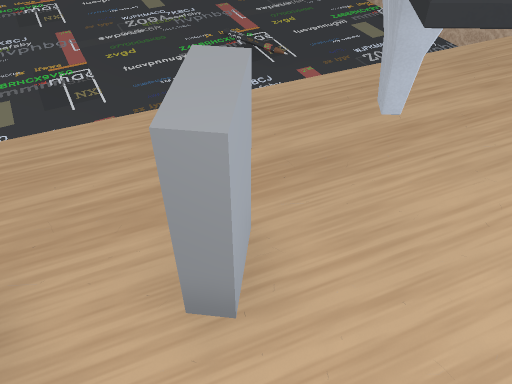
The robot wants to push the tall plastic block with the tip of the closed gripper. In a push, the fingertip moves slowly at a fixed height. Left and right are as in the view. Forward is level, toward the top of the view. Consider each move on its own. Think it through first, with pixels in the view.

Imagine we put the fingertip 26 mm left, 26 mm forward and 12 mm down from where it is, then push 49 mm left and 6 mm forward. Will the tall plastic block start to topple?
Center of mass: (215, 192)
Path: (308, 99) to (198, 91)
The push is 116 mm up, and the edge of the base is 15 mm past the center of mass.
Tipping takes table friction over about 0.1, and most tables have more.
Answer: Yes.

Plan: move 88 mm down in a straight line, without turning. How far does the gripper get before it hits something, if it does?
Path of the gripper's tip: (388, 108) to (349, 254)
Height above the table: 128 mm to 40 mm
Nothing is in the way.
Answer: All the way
